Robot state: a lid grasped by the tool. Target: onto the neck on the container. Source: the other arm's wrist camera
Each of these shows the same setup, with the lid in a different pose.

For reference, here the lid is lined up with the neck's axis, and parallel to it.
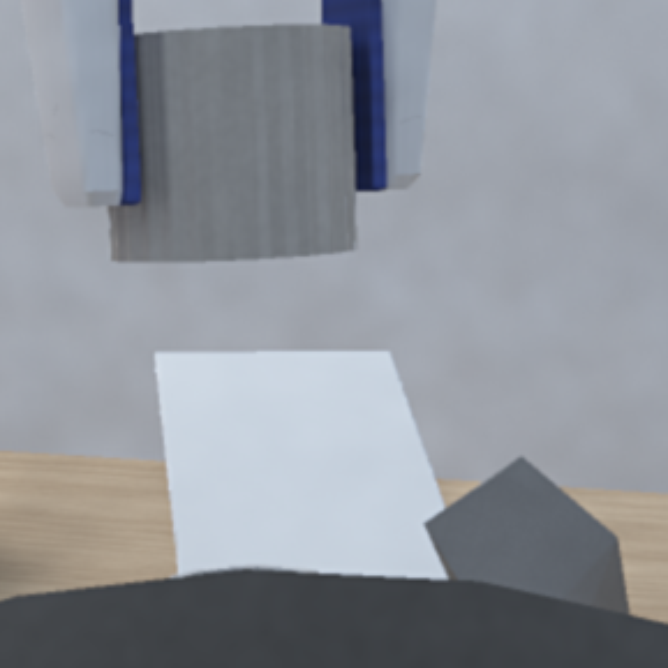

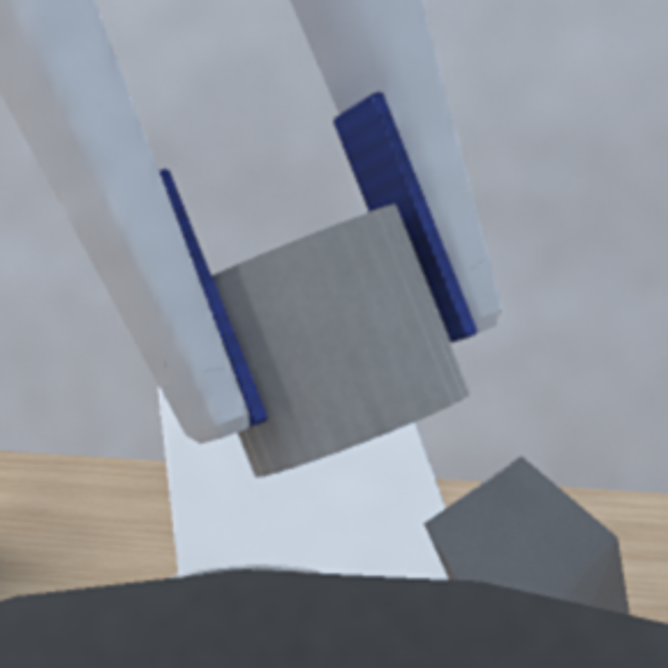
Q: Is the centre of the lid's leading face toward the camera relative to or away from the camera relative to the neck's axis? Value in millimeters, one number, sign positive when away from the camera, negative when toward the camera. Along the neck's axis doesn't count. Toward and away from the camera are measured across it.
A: 10.7

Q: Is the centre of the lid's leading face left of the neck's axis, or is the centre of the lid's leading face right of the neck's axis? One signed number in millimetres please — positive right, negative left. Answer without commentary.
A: 10.0

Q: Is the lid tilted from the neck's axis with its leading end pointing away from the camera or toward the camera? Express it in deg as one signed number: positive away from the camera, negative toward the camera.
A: -5
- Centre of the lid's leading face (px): (361, 435)
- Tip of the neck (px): (245, 582)
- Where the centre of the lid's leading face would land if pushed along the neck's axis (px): (365, 552)
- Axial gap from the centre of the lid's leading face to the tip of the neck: 10.2 mm

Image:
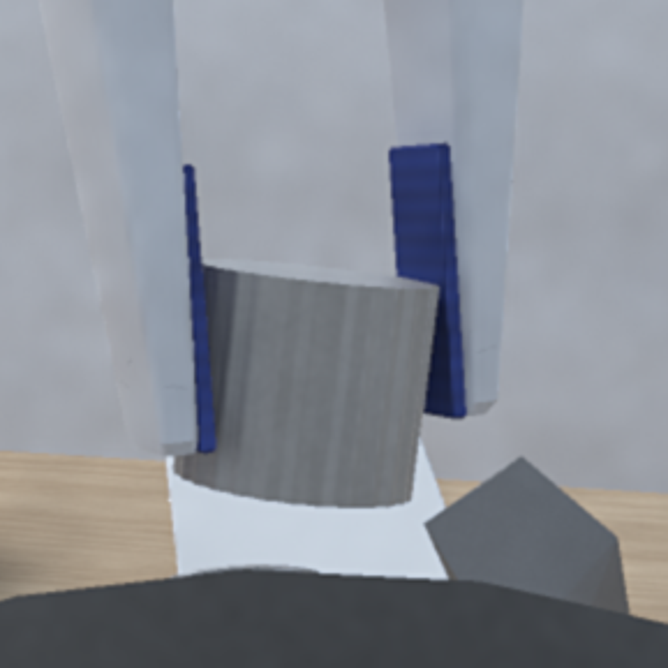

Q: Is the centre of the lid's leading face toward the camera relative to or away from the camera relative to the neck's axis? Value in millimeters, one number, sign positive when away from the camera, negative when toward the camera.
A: 2.1

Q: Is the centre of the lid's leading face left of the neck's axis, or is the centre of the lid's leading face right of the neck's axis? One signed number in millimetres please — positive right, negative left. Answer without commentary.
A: 4.0

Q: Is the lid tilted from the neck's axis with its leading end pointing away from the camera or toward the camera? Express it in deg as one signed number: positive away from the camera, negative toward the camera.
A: 0
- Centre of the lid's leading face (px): (291, 483)
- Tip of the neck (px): (245, 582)
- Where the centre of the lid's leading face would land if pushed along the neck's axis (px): (294, 575)
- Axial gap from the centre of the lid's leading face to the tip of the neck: 7.7 mm

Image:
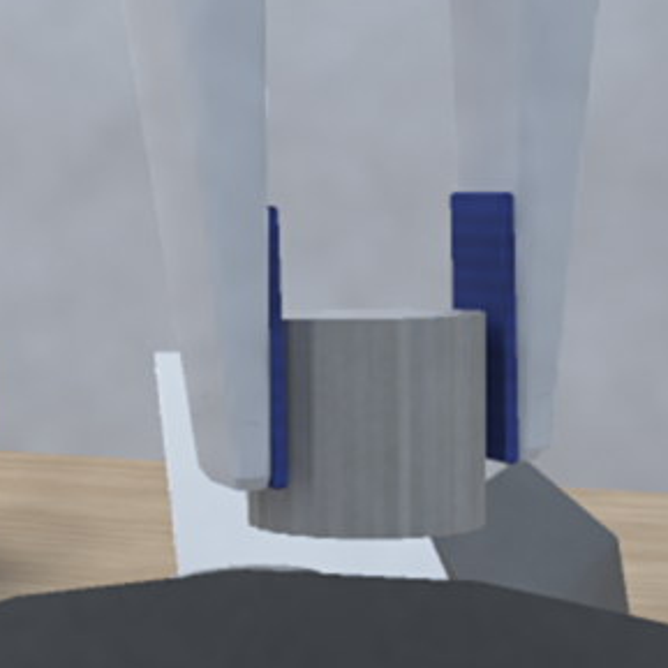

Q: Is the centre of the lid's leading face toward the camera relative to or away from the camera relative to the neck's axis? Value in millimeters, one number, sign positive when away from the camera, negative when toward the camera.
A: 4.9

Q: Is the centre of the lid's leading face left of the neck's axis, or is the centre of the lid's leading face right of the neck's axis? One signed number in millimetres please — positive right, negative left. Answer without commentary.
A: 10.0

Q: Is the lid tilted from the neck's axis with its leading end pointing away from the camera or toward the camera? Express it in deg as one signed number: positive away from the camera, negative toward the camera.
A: -2
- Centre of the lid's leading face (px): (365, 521)
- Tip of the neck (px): (245, 582)
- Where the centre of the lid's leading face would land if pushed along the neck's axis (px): (367, 566)
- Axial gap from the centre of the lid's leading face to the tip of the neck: 3.8 mm

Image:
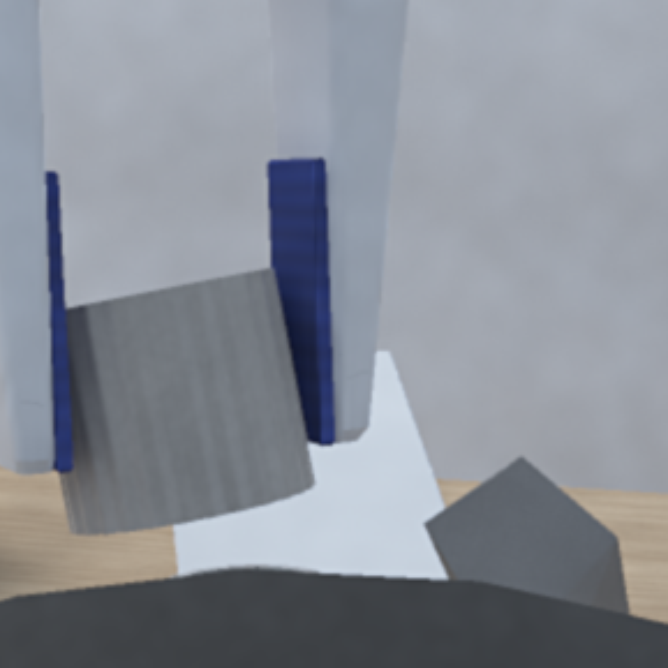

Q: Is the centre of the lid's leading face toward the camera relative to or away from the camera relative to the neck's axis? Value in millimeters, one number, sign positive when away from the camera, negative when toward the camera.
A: -4.9

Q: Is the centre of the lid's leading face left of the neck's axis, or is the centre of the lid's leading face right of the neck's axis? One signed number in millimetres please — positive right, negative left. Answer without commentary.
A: -4.0

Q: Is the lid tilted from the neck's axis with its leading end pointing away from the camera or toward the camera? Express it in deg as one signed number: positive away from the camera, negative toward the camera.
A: -4
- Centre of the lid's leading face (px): (192, 507)
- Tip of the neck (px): (245, 582)
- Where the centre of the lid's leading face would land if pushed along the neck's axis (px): (196, 597)
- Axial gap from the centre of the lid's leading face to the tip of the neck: 7.2 mm

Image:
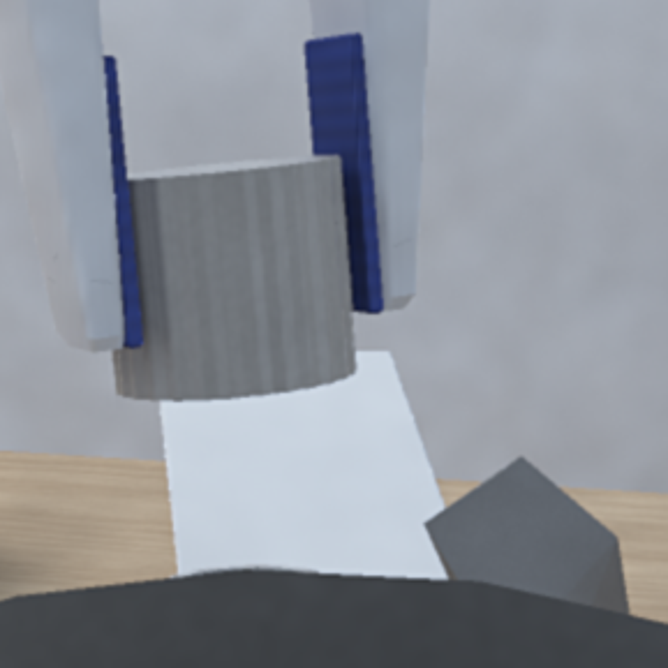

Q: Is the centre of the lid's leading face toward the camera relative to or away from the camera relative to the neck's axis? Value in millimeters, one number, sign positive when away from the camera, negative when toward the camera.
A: 1.7

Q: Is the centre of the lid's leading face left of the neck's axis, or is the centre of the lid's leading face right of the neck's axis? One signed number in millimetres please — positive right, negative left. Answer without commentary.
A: -0.2

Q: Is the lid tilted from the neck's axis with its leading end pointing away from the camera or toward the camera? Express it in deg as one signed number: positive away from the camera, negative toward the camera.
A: 2
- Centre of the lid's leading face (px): (235, 380)
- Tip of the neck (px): (245, 582)
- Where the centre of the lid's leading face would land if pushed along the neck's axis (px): (243, 577)
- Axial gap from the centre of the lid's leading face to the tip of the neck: 16.3 mm

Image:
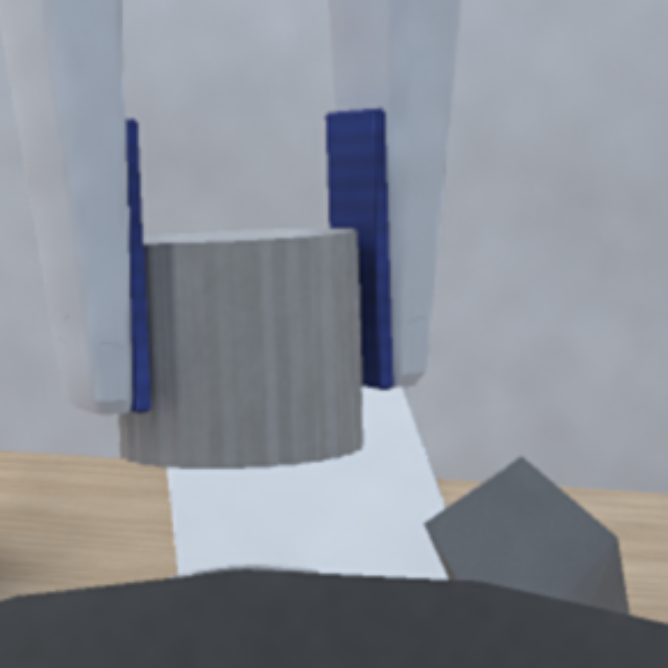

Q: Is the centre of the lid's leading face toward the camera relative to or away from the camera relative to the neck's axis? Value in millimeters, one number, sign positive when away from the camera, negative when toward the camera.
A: -0.1

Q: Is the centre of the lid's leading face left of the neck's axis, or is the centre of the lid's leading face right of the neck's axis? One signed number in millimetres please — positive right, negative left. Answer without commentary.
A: 0.0

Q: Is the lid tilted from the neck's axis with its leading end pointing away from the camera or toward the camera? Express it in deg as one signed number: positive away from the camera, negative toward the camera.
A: 0
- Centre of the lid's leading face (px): (241, 449)
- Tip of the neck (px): (245, 582)
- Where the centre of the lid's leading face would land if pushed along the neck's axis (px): (246, 582)
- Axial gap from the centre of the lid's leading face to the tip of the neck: 10.9 mm
